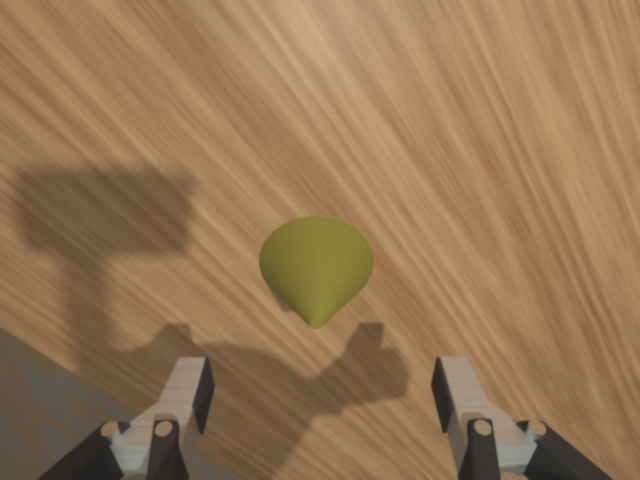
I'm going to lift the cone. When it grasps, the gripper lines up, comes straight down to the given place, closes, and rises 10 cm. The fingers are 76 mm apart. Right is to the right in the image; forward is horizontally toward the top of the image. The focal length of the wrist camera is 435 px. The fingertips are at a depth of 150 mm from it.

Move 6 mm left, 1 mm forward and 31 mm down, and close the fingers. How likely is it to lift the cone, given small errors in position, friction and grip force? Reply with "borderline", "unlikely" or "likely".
borderline

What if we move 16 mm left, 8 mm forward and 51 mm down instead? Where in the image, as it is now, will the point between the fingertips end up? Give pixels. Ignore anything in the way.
[283, 262]

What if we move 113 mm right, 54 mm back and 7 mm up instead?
[606, 475]

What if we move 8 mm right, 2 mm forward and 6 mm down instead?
[344, 353]

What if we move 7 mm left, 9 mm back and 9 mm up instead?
[302, 411]

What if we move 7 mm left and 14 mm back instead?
[302, 396]

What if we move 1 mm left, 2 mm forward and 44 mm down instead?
[319, 285]
